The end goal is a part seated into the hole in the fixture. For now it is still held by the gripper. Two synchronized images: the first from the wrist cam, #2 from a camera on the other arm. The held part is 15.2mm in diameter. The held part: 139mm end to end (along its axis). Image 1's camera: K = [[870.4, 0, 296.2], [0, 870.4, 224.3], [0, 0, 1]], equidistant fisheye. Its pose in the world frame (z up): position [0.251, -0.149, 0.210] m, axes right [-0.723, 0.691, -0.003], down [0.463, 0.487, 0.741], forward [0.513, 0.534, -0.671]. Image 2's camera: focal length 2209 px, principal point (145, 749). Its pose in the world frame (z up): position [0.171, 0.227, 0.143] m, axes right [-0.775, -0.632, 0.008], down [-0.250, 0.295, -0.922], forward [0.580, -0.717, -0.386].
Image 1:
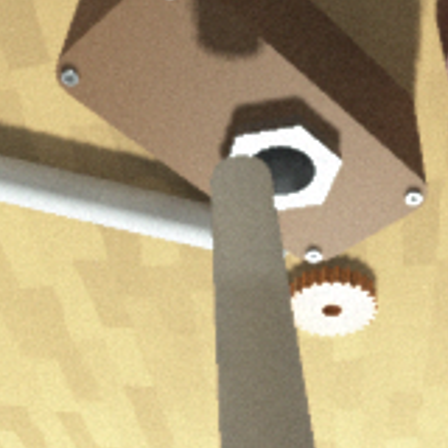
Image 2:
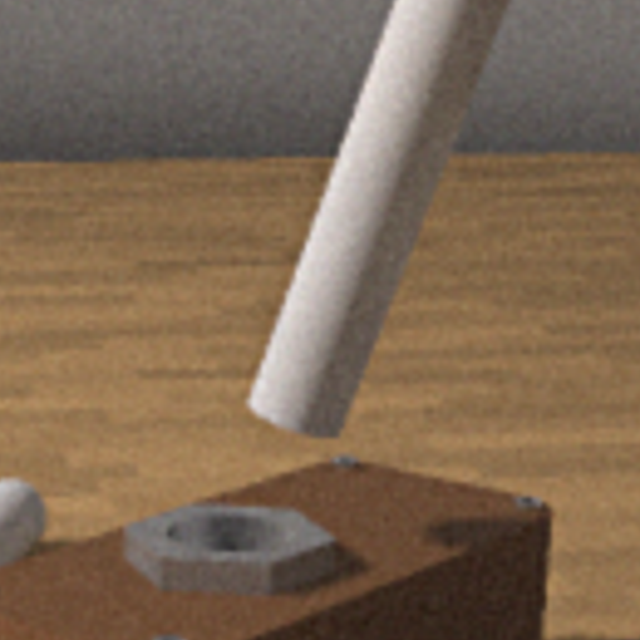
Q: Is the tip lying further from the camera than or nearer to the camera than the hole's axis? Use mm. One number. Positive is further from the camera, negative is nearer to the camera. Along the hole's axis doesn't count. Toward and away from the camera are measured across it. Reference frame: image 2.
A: 11.3

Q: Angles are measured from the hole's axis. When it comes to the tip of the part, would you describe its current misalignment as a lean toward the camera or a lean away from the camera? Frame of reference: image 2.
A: Away

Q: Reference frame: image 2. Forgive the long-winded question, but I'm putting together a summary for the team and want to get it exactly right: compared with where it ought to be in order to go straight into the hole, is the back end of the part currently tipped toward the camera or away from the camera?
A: Toward

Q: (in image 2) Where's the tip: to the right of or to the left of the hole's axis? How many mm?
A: Right, 9.5 mm

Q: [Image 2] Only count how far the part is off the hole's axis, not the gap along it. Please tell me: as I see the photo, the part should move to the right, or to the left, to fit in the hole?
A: To the left

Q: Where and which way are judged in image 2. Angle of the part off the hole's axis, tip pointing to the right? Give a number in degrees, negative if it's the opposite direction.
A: -18

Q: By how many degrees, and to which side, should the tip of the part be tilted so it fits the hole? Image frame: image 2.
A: 18° to the right
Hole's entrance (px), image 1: (280, 171)
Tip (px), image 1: (241, 181)
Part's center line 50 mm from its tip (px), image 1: (252, 298)
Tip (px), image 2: (294, 417)
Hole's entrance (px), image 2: (229, 532)
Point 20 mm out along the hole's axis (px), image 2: (232, 404)
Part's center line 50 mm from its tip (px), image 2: (413, 104)
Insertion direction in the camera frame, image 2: [-0.01, 0.92, 0.39]
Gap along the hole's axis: 15.4 mm
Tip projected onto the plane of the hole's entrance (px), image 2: (291, 512)
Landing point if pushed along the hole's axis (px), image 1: (244, 139)
